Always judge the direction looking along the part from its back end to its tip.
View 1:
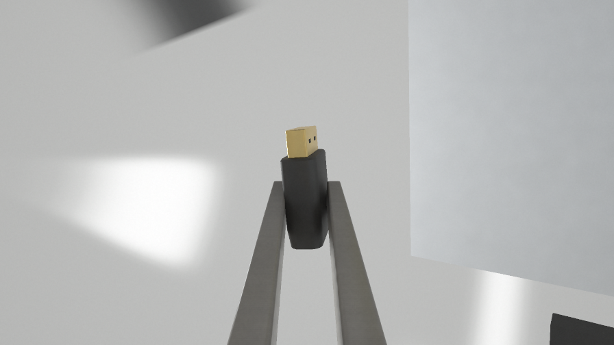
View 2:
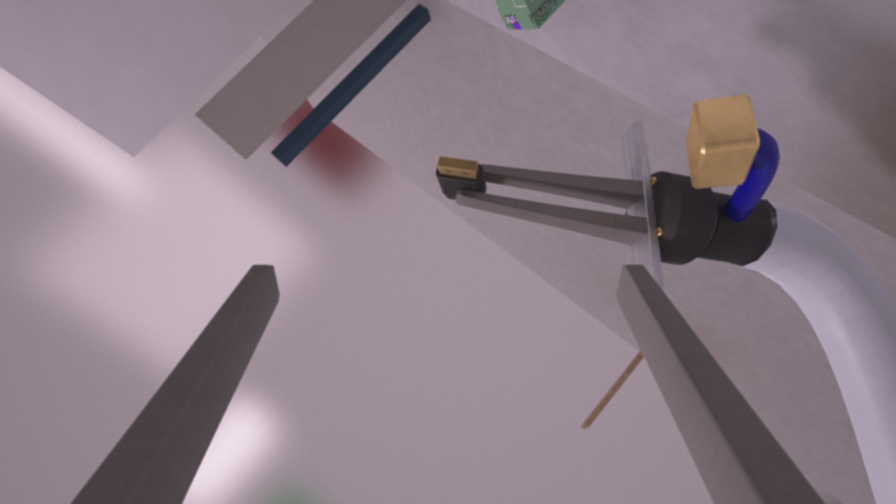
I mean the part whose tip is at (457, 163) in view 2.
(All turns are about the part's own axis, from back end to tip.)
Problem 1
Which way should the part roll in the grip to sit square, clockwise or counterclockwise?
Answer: clockwise
